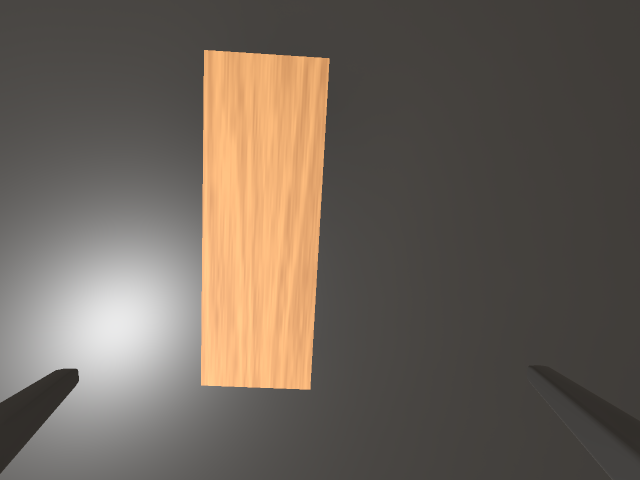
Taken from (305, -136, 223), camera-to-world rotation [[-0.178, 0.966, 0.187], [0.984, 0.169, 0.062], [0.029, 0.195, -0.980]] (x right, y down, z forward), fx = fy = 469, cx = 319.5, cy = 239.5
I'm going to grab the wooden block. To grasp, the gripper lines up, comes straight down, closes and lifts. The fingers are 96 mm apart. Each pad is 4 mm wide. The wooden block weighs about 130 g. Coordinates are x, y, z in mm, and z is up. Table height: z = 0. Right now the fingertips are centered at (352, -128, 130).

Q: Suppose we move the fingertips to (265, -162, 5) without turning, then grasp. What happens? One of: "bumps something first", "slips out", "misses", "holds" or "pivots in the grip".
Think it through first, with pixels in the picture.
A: Open fingertips: (152, 41) and (374, 44)
Their height above the table: 5 mm
Way in: clear.
Between the pads: nothing. They close 6 mm to the side of it.
Answer: misses
